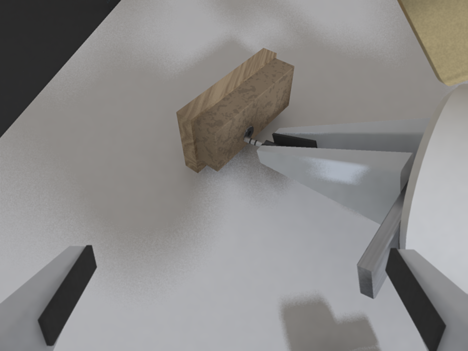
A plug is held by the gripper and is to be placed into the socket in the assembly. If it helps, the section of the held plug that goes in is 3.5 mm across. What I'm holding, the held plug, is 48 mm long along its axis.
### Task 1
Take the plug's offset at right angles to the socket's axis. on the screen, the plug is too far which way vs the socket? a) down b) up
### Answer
a

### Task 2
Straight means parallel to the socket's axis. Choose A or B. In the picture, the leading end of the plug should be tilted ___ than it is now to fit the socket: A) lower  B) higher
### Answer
B

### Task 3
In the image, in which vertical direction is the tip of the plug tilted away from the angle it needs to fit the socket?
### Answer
Down

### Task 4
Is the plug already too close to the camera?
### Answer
Yes

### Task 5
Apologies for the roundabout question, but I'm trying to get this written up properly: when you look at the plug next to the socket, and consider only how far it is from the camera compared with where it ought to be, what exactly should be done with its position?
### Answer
Move it farther from the camera

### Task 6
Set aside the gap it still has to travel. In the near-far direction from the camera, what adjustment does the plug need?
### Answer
Move it farther from the camera.
